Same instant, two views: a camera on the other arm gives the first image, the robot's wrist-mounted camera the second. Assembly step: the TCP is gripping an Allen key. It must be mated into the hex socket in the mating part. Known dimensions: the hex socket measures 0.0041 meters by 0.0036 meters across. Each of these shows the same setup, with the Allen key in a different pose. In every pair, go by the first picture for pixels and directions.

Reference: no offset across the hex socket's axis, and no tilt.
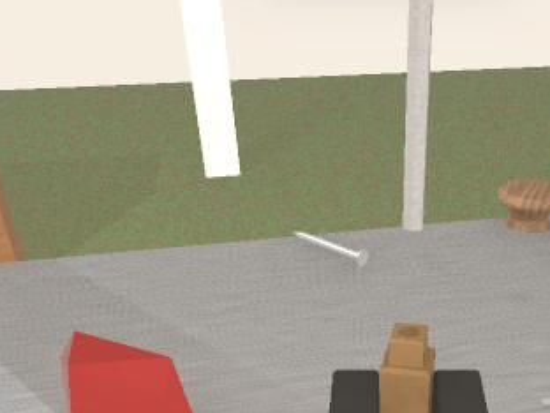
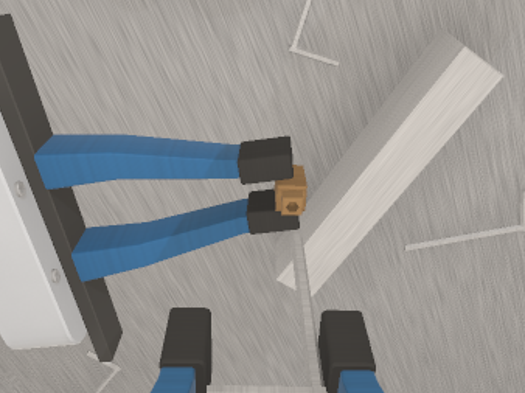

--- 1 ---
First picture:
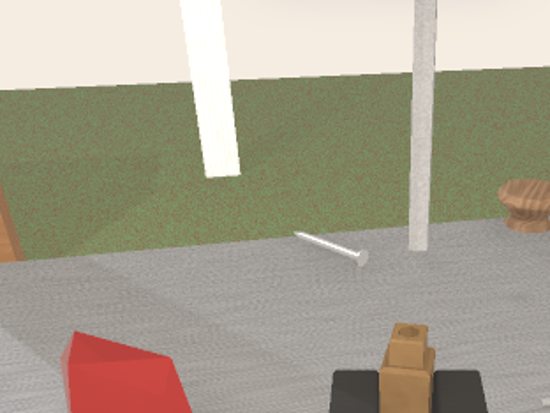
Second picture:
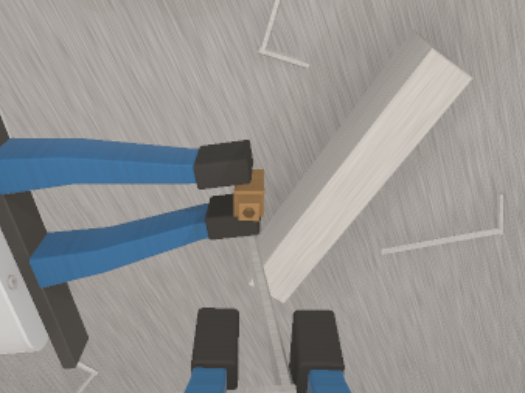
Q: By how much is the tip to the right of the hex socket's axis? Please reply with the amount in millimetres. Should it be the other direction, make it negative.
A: 1

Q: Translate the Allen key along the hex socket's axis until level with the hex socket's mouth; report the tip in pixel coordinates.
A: (414, 330)

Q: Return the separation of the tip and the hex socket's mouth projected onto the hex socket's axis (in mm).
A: 16

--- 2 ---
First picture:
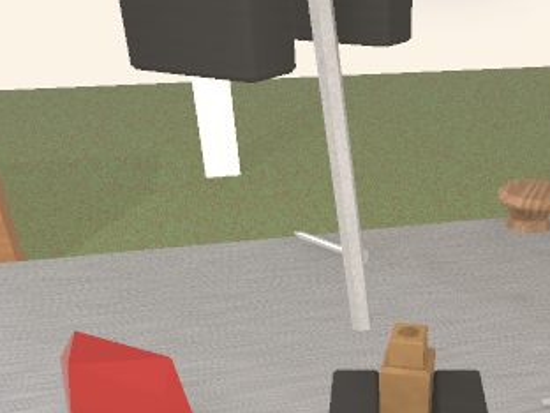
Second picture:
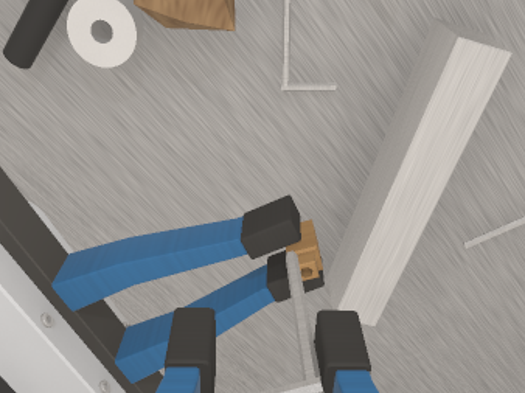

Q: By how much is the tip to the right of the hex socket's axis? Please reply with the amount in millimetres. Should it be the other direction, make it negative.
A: -8

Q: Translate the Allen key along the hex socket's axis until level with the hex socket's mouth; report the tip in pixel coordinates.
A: (362, 335)

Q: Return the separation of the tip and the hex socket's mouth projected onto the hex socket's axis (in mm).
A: 2

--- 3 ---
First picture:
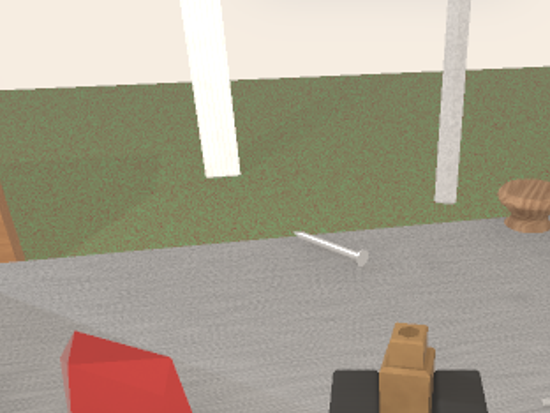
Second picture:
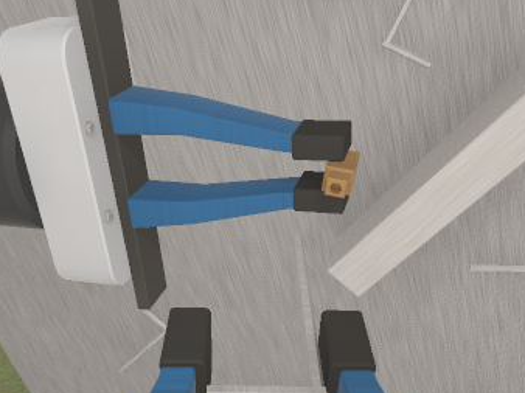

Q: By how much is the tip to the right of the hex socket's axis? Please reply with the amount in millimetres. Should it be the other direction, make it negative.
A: 5

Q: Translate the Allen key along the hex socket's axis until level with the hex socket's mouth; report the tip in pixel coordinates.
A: (435, 356)

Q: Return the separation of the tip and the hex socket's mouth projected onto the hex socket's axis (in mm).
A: 27

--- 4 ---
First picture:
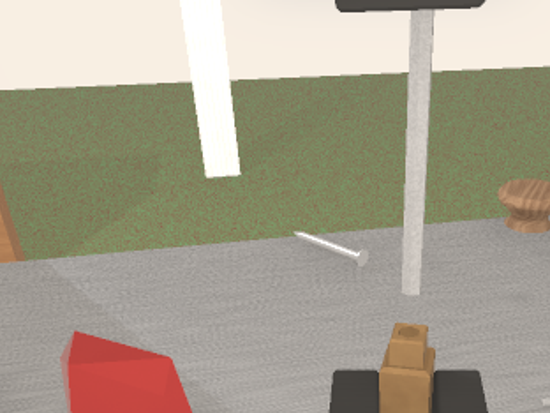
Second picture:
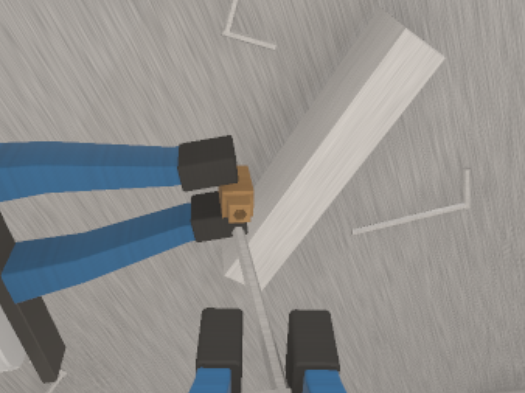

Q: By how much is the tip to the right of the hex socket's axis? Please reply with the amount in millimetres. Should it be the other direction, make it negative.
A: 0

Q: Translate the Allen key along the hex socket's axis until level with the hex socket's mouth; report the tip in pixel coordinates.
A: (409, 336)

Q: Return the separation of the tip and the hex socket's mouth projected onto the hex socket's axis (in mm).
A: 9

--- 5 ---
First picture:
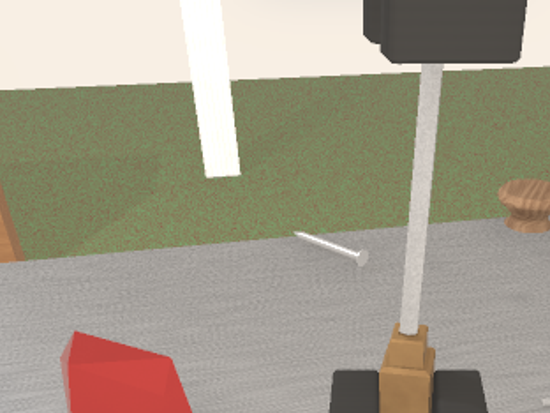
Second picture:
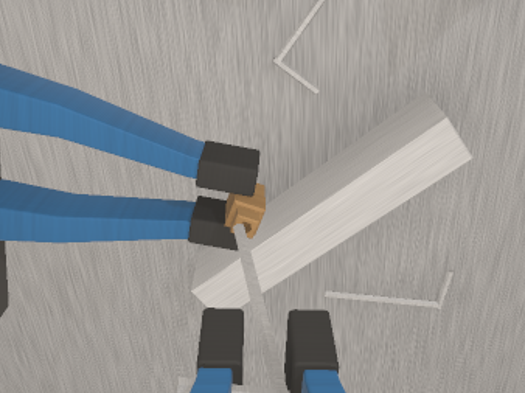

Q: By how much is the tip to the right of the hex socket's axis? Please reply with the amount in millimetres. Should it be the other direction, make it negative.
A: 0

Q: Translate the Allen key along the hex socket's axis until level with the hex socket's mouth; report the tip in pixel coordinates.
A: (408, 337)

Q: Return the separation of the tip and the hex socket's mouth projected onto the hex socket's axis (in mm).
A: 1
